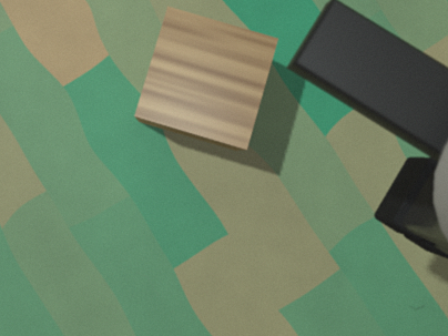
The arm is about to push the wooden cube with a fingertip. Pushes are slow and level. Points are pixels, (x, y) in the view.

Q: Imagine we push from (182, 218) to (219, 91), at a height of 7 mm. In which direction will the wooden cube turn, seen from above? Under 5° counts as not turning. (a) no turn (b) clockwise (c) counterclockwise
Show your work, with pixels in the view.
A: In the view, it goes mostly up.
The center of mass is at (203, 83).
The push's line passes right of the center of mass.
Pushing up, right of the center of mass, turns it counterclockwise.
Answer: c
